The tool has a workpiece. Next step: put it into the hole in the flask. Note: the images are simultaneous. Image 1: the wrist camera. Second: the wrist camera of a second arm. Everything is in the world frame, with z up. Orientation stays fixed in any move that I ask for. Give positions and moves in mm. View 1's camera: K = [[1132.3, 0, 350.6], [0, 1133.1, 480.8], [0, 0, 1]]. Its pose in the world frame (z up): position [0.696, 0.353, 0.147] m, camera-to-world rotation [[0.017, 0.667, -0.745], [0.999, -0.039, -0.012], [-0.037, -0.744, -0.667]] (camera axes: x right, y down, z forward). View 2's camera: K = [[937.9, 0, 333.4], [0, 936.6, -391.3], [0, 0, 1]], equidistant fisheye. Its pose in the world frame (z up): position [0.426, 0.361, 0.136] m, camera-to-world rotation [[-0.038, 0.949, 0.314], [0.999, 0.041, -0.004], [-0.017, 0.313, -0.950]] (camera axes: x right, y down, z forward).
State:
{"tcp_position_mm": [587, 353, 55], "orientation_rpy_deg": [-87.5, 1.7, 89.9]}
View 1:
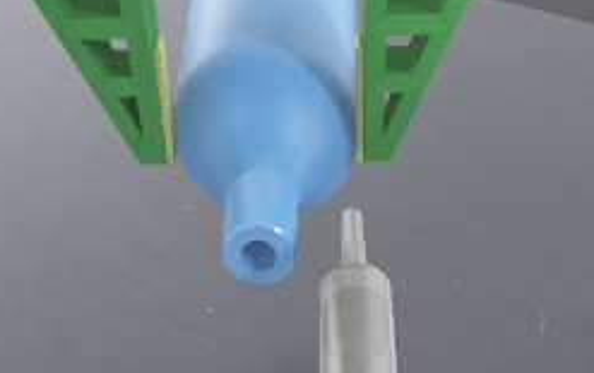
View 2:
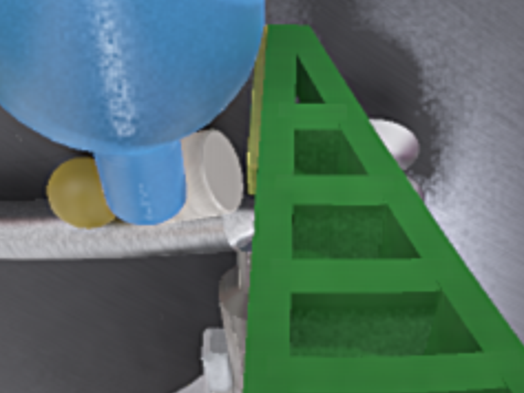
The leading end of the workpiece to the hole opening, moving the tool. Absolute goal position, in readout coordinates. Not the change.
[586, 338, 48]
